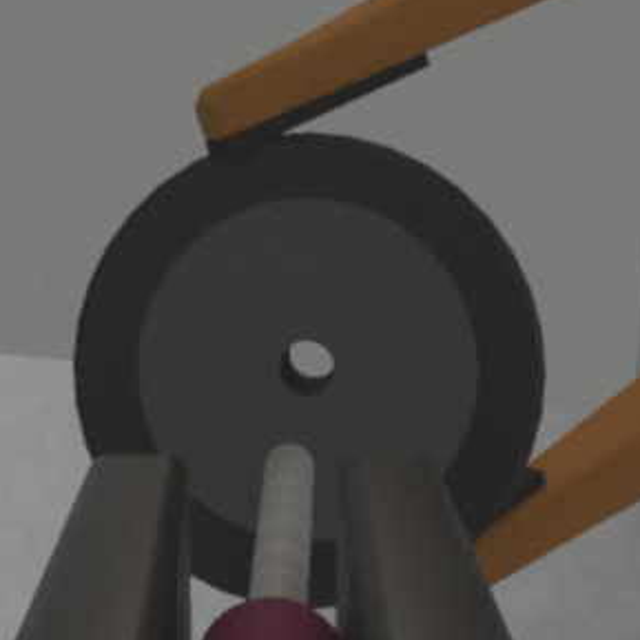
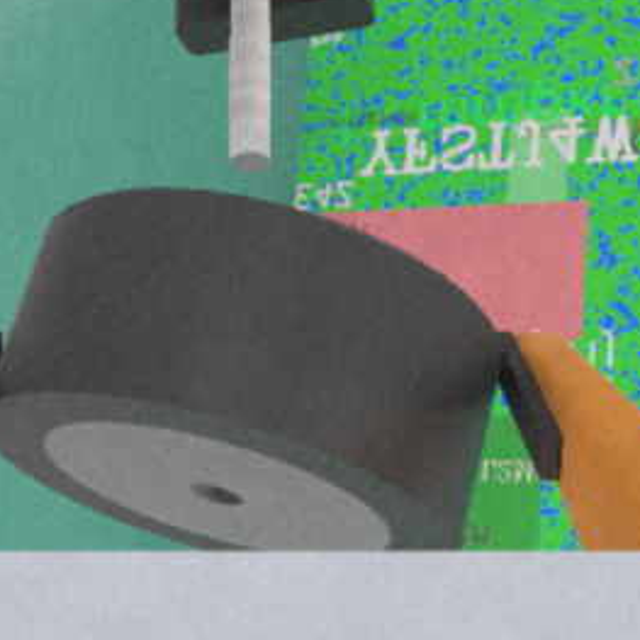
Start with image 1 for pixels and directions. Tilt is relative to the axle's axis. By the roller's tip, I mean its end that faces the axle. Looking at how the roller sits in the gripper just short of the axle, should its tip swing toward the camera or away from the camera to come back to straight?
Its tip should swing 15.6° away from the camera.
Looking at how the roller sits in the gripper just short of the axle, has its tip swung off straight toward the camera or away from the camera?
Its tip has swung 15.6° toward the camera.
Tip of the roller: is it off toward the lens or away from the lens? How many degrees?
Toward the lens, 15.6°
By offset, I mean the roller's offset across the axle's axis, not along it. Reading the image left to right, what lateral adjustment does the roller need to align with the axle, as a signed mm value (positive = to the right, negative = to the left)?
-0.9 mm
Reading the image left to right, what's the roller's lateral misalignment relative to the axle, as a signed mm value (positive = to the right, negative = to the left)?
+0.9 mm
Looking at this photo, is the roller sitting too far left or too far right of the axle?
It's sitting too far right.
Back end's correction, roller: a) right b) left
b
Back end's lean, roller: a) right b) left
a
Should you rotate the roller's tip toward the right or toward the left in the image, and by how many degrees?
Toward the right, 2.1°
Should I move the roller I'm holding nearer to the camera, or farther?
I should move it farther.
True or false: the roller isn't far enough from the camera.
True
